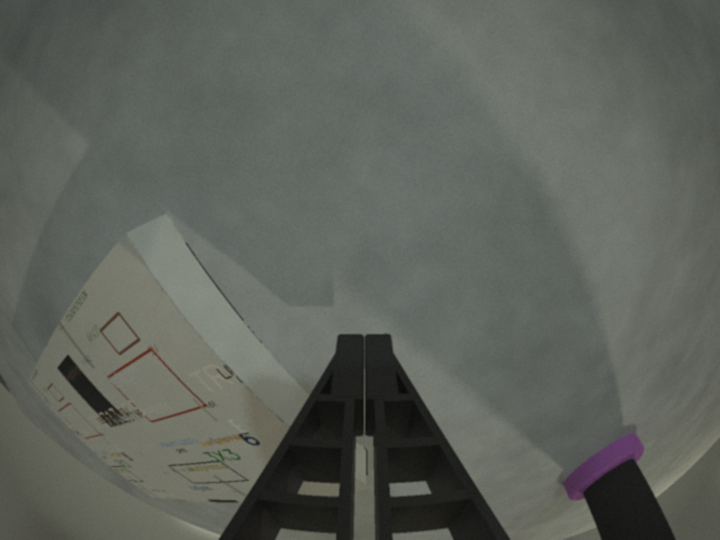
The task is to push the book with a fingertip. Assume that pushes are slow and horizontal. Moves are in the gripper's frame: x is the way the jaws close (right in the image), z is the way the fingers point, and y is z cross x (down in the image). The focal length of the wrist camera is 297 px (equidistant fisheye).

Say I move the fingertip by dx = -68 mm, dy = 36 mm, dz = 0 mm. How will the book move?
It slides along with almost no turn.
